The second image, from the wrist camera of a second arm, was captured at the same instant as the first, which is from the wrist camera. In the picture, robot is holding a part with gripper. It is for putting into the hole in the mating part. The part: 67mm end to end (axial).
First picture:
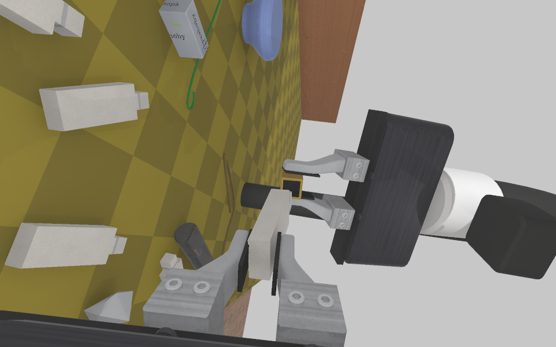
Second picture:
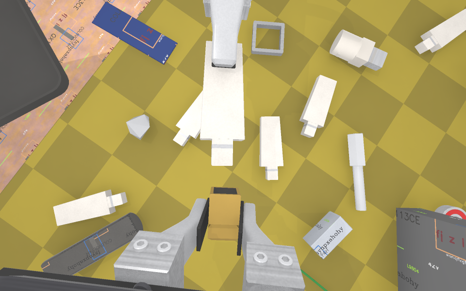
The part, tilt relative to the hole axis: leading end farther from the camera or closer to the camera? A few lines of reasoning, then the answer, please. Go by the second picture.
If it were straight, the part would be seen about 81° from end-on
It's seen about 88° from end-on
Its rear end leans 88 - 81 = 7° farther from the camera, so its leading end points closer to the camera
Final answer: closer

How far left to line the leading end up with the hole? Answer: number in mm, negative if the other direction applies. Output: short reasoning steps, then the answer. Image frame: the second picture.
Leading end at (221, 165), hole at (225, 190)
Gap along the axis ≈ 12.5 mm
Pushed straight in, it lands at (220, 188)
Its miss has a component of 5.0 px left
Scale that way ≈ 1.86 px/mm
Offset = 5.0 / 1.86 = 2.7 mm
Final answer: -2.7

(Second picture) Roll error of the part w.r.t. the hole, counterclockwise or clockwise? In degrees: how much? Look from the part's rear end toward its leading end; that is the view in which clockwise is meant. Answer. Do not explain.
counterclockwise, 4 degrees

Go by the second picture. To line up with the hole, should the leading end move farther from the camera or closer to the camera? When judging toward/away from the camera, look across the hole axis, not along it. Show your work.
The second picture: leading end at (221, 165), hole at (225, 190)
The first picture: leading end at (283, 198), hole at (291, 188)
Let g be the gap along the axis, d the offset away from the second picture's camera, and s the offset to the right in the second picture
s ≈ -2.7 mm
In the second picture it looks 13.3 mm out along the axis: 0.97 g + 0.26 d = 13.3
In the first picture it looks -4.9 mm across the axis (right is positive): -1.0 d + 0.08 s = -4.9
Solving: g = 12.5 mm, d = 4.7 mm
Final answer: closer

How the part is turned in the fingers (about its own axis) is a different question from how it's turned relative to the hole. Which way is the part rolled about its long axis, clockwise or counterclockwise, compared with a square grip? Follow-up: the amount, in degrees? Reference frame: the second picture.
counterclockwise, 4 degrees
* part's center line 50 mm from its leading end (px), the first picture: (267, 238)
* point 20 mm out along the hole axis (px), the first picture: (290, 199)
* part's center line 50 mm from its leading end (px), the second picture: (223, 76)
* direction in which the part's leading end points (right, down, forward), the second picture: [-0.02, 1.00, -0.06]
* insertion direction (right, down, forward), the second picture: [-0.05, 1.00, 0.05]
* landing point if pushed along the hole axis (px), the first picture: (284, 191)

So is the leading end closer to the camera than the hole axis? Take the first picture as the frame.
no

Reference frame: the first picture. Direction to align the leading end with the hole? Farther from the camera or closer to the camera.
closer
